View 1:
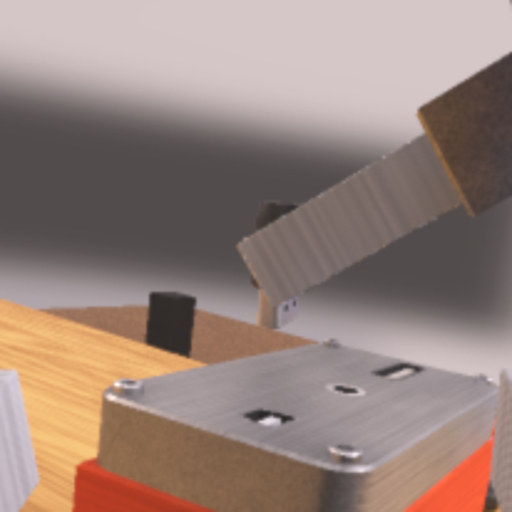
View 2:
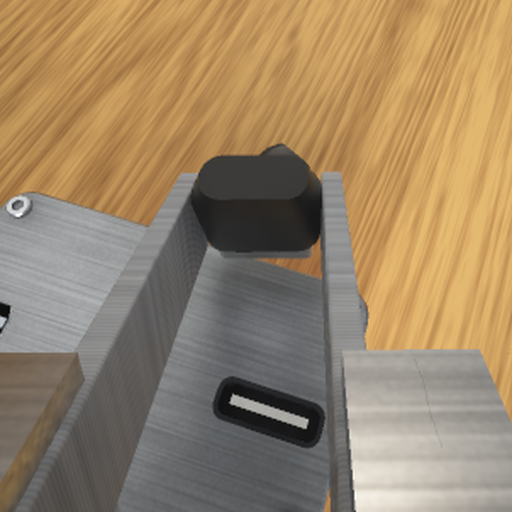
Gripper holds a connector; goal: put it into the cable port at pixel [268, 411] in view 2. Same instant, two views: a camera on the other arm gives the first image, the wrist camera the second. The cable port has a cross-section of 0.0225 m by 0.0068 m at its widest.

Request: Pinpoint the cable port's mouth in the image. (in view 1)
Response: (399, 370)
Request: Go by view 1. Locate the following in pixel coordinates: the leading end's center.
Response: (278, 321)
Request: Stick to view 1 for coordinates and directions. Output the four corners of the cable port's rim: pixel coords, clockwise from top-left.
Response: (372, 373), (403, 363), (425, 368), (395, 379)
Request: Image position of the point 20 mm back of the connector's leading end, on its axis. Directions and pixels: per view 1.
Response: (282, 248)
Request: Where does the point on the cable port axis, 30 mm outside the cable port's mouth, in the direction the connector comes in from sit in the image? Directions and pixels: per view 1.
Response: (418, 262)
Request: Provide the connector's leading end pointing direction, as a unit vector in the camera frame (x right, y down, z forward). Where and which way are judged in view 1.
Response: [-0.08, 0.97, 0.24]
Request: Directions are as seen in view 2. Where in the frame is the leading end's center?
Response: (267, 246)
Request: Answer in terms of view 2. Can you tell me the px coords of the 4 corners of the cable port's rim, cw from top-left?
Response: (226, 379), (322, 411), (313, 445), (214, 411)
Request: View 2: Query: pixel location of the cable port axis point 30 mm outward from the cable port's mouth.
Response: (261, 407)
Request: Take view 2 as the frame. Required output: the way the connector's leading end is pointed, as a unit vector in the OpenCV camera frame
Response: [-0.01, 0.52, 0.85]
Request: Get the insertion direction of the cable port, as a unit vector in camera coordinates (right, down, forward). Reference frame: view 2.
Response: [-0.05, 0.46, 0.88]
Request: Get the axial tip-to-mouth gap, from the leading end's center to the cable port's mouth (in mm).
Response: 7.8 mm
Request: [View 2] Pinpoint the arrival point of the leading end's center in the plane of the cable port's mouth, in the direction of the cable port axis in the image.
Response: (268, 256)
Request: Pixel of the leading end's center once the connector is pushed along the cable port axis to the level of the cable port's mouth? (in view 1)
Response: (274, 349)
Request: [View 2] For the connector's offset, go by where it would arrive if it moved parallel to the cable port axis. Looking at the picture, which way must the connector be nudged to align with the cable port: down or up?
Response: Down
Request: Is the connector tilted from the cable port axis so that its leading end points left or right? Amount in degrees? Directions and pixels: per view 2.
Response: right, 2°
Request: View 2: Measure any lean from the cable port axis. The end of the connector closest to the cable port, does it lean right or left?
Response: It leans right.
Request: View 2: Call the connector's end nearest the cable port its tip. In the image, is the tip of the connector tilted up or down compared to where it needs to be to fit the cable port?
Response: down
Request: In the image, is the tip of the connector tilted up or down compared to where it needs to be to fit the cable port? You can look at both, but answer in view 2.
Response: down
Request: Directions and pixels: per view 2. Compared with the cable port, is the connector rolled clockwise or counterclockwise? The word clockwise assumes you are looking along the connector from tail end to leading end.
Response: counterclockwise
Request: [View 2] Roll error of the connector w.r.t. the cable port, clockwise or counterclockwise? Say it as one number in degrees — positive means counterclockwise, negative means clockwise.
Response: 17
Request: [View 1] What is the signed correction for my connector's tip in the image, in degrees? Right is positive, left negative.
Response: -4°
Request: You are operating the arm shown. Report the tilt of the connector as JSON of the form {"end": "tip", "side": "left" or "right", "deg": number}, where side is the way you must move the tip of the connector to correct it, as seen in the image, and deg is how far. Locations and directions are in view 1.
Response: {"end": "tip", "side": "left", "deg": 4}
